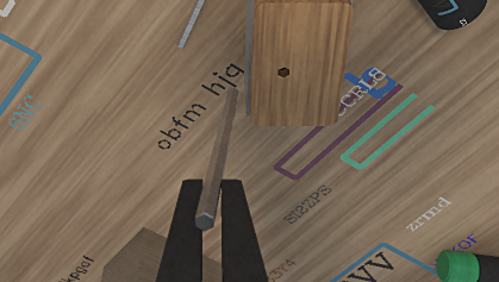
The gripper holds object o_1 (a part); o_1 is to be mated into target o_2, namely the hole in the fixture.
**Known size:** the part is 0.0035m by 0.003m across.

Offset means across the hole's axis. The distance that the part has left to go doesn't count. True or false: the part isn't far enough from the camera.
True
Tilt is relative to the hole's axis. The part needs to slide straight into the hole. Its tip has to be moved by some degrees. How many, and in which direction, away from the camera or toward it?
23 degrees, toward the camera.
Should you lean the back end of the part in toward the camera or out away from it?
away
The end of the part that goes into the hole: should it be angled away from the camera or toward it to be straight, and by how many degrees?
Toward the camera, 23°
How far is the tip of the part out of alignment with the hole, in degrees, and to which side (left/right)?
2 degrees, right
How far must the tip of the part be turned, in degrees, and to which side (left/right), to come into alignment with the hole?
2 degrees, left
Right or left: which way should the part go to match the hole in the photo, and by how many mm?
Right, 15.5 mm
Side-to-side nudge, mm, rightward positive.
15.5 mm
